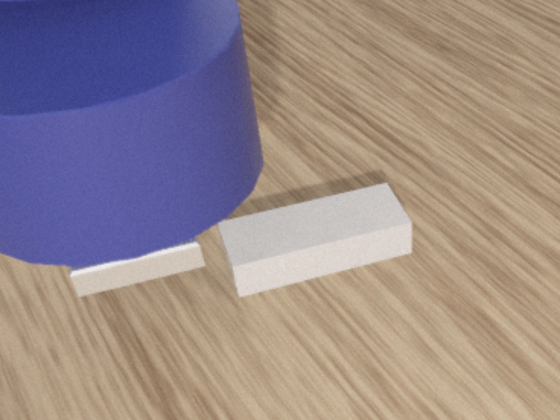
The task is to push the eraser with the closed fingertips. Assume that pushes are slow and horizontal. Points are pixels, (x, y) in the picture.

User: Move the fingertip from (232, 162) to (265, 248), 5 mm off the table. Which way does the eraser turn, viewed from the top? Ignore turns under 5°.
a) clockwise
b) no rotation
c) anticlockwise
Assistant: c
